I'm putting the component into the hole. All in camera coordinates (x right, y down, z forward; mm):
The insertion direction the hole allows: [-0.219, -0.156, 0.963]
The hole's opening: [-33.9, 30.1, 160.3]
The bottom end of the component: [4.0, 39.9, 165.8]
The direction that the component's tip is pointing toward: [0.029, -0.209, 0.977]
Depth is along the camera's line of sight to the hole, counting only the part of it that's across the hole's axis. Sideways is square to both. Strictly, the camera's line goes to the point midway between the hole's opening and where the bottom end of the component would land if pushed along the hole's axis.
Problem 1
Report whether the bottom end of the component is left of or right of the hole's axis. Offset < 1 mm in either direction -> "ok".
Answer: right
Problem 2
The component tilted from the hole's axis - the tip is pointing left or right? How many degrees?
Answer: right, 14 degrees
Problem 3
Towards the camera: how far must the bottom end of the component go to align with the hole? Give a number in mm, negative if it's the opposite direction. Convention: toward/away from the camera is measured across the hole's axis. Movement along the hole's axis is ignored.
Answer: 21.7
